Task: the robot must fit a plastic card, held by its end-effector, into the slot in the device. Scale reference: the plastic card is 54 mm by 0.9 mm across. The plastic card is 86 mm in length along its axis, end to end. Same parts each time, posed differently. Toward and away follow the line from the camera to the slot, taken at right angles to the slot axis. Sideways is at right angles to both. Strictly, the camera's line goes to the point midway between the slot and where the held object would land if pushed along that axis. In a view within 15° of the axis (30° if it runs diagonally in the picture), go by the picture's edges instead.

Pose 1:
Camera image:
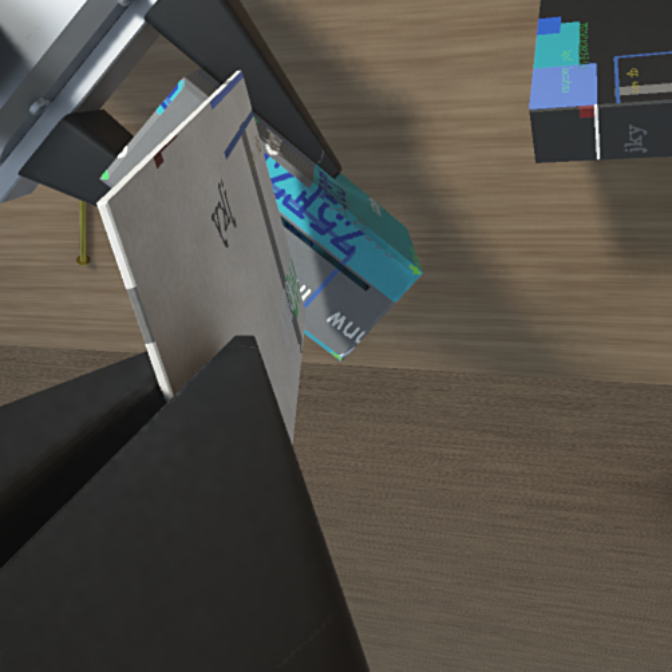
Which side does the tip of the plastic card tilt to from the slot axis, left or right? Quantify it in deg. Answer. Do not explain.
Right, 0.5 deg
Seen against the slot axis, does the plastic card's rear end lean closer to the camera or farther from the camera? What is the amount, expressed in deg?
Farther, 2.7 deg
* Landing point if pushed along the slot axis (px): (276,186)

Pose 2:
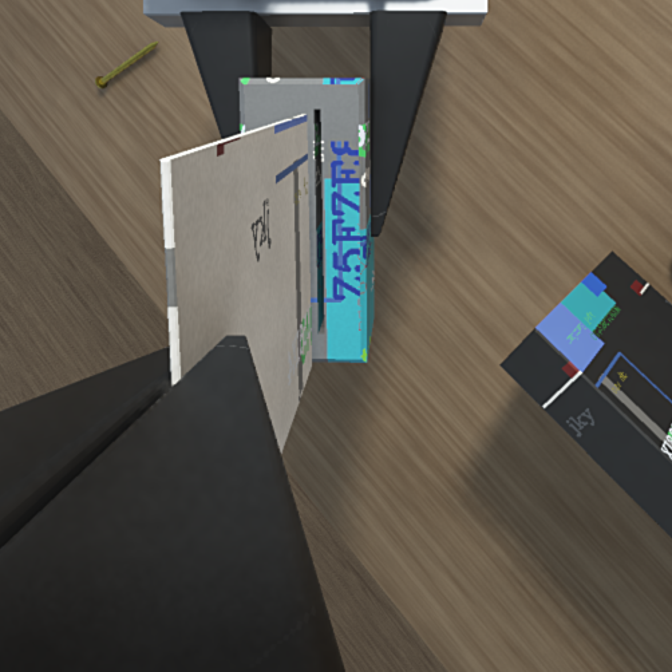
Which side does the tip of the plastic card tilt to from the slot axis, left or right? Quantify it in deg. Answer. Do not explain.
0.0 deg
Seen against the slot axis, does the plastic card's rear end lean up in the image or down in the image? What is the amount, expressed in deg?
0.0 deg
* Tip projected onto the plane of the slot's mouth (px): (319,224)

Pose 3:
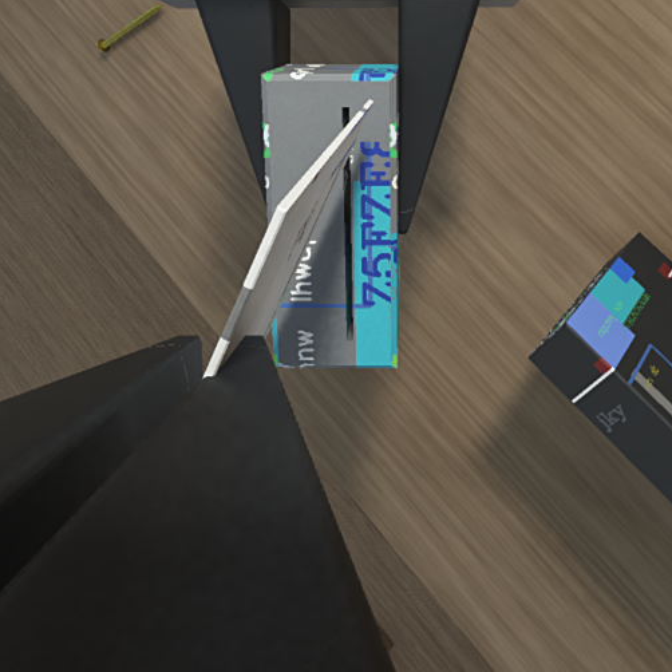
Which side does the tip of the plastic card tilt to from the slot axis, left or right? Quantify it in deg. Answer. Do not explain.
Right, 1.9 deg
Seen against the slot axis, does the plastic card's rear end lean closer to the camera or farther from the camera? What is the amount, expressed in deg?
Farther, 0.9 deg
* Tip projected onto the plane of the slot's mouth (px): (324,204)

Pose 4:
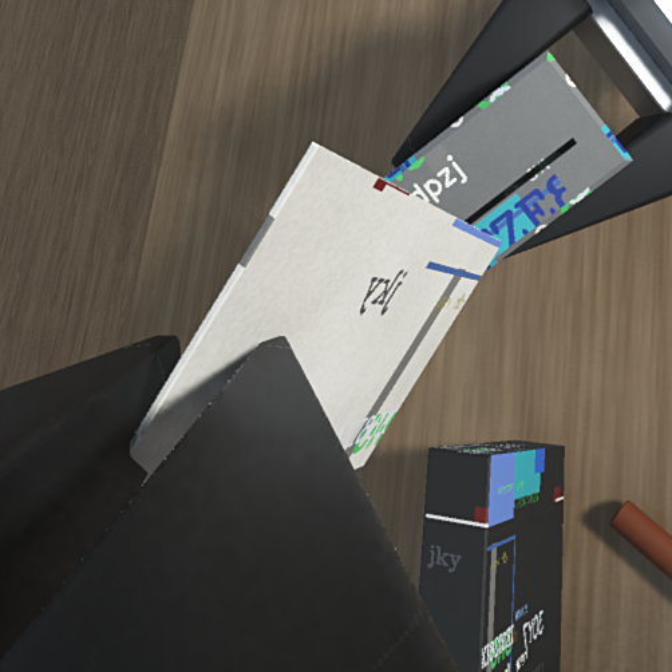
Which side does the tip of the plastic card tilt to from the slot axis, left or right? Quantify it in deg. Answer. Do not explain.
Right, 15.5 deg
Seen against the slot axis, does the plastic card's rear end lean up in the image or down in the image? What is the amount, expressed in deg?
Up, 15.1 deg
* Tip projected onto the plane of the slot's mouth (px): (432,338)

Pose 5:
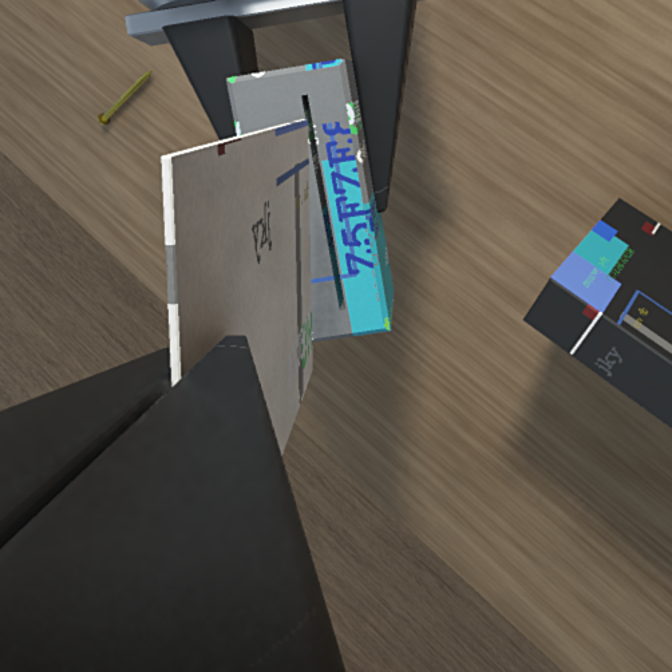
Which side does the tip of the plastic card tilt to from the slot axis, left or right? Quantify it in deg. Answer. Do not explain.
Right, 0.1 deg
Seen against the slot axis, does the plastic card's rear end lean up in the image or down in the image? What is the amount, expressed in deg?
Up, 0.8 deg
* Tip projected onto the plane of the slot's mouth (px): (323,222)

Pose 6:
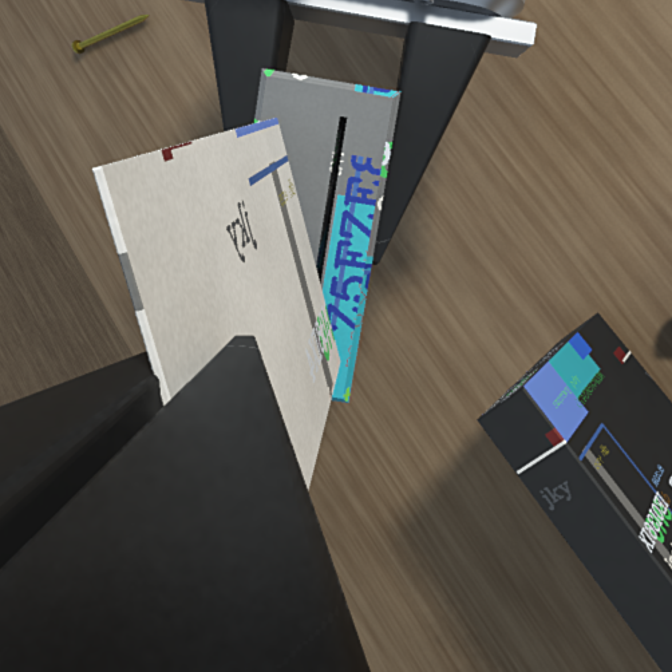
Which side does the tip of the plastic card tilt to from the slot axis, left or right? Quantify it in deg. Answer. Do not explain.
Right, 2.8 deg
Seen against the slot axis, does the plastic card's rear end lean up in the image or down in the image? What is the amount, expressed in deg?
Down, 1.5 deg
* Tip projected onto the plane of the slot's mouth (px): (308,241)

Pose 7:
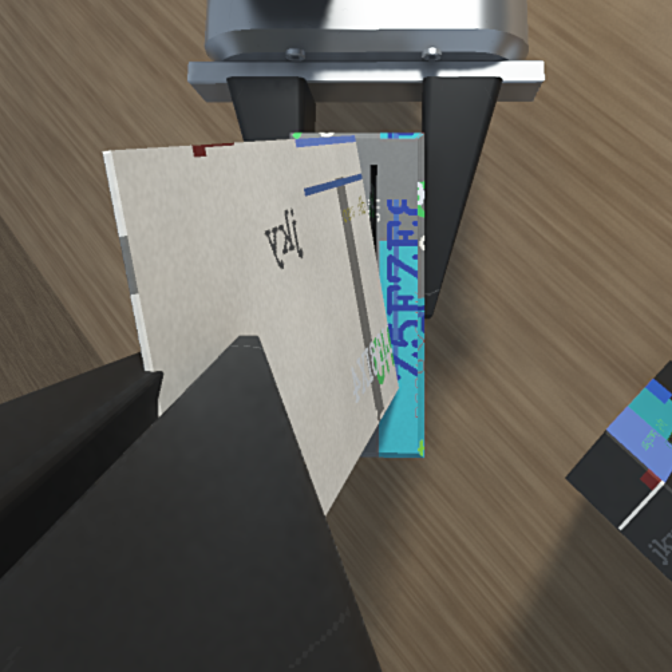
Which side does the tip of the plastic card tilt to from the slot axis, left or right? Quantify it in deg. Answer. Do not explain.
Right, 10.8 deg
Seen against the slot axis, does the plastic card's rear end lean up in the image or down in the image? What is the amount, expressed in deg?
Down, 8.9 deg
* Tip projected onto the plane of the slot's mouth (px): (375,262)

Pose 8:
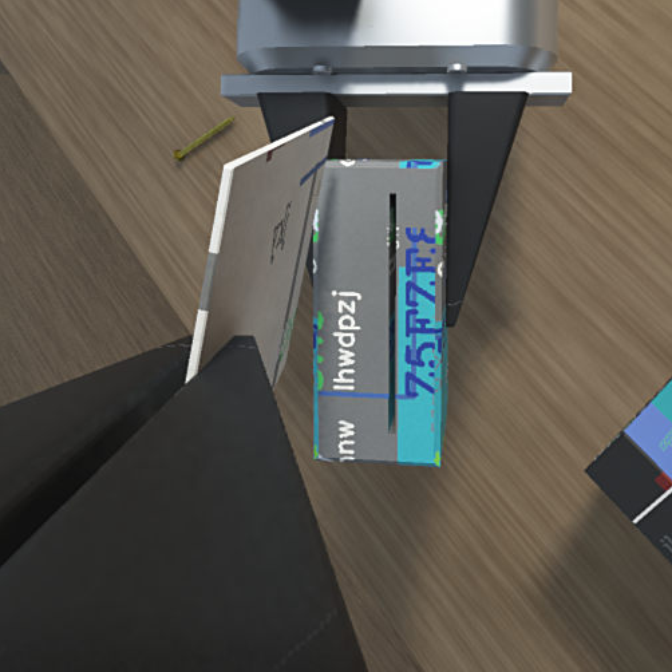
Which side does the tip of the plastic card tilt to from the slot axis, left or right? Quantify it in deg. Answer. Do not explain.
Left, 5.4 deg
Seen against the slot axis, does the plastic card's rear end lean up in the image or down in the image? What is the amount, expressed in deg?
Down, 5.4 deg
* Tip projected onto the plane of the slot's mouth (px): (319,236)
